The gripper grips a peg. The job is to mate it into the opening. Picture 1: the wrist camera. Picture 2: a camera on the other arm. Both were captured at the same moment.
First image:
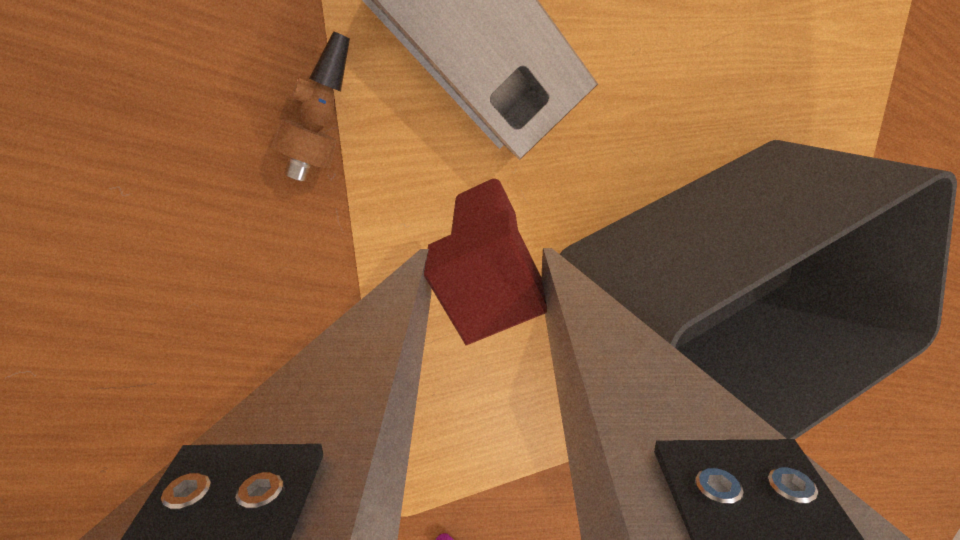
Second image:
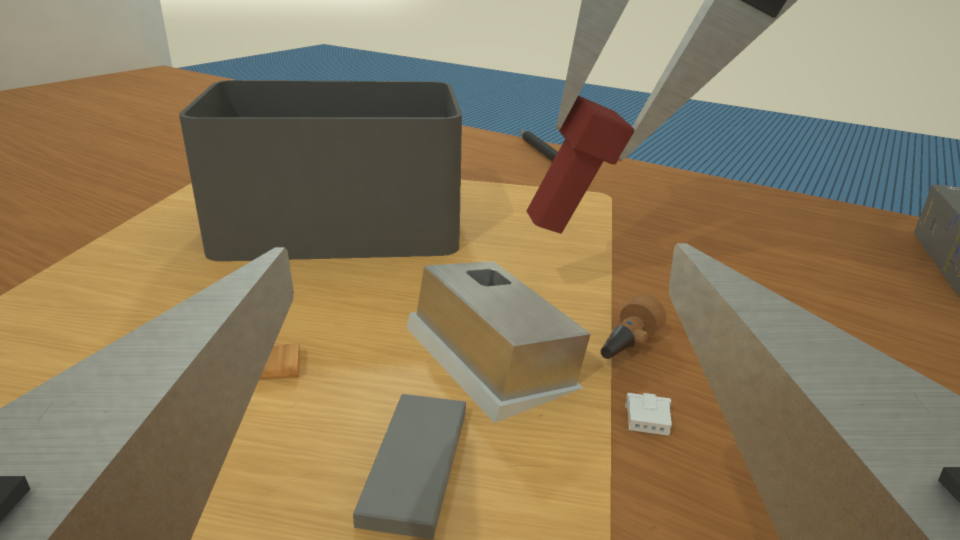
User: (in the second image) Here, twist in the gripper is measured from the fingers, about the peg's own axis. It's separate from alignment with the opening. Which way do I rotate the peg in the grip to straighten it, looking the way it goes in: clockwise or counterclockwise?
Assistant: clockwise
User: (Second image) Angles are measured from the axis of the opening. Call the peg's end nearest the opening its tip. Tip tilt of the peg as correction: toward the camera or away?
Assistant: As correction, the tip should be tilted 4° toward the camera.
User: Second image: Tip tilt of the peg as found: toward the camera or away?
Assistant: As found, the tip is tilted 4° away from the camera.
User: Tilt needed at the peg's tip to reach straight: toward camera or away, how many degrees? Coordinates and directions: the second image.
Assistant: Toward, 4°
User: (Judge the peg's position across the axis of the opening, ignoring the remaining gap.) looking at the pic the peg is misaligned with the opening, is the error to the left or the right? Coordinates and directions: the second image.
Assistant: to the right
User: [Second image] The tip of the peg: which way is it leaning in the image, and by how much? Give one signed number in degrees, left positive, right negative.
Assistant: 15°
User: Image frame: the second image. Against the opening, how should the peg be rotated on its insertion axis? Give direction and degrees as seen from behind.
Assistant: Anticlockwise 16°
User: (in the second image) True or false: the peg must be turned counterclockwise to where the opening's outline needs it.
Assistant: True
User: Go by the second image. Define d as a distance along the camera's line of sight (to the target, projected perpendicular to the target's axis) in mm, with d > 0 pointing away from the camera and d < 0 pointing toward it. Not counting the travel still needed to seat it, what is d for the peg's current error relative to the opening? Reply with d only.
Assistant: 28.1
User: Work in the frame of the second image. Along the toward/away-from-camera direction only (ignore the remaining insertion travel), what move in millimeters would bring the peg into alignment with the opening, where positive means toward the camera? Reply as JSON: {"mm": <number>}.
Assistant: {"mm": 28.1}
